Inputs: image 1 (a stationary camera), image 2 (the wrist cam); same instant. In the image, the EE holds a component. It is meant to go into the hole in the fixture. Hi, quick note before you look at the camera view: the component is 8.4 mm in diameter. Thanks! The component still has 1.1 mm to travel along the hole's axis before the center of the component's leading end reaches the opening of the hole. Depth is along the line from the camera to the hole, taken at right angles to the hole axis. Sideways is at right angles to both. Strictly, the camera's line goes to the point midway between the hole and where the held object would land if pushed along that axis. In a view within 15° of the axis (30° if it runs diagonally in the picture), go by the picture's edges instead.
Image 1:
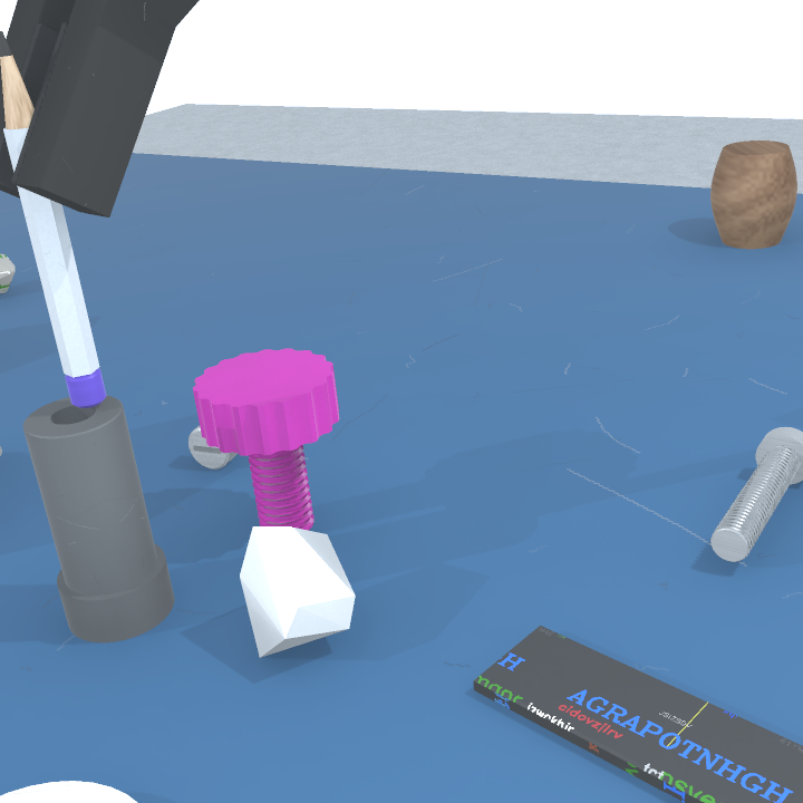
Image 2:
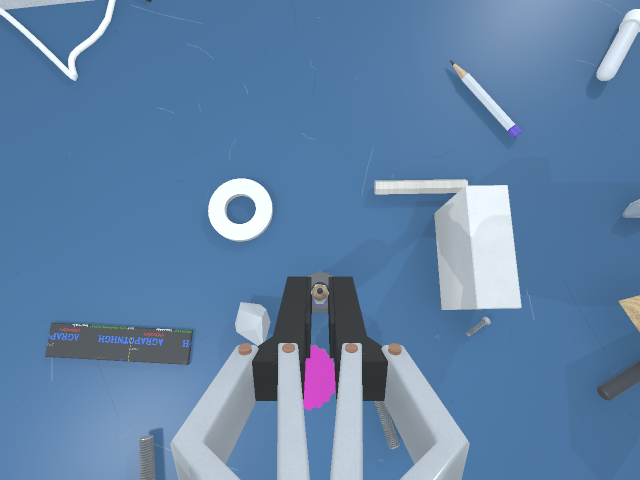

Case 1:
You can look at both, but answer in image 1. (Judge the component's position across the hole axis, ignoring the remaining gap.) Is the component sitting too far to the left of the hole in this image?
No
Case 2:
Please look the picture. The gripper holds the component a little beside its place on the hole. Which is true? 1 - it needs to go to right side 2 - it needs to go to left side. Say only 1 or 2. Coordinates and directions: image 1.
2
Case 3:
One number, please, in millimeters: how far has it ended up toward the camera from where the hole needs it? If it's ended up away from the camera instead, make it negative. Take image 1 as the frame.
-2.3 mm
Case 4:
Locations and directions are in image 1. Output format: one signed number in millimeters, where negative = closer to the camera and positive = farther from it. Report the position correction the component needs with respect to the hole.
-2.3
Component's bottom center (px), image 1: [89, 402]
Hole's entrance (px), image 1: [73, 414]
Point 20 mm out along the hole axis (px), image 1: [53, 337]
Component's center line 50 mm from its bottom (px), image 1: [41, 200]
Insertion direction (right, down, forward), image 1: [0.09, 0.90, 0.43]
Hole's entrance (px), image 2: [320, 290]
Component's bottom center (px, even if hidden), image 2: [319, 298]
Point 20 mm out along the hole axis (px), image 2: [320, 288]
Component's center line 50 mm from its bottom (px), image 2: [319, 294]
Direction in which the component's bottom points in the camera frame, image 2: [0.00, 0.19, 0.98]
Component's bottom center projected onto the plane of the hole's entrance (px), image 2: [319, 298]
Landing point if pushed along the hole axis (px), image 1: [90, 406]
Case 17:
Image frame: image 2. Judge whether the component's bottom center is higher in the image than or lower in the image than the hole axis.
Lower
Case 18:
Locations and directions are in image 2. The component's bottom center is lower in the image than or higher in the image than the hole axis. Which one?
Lower
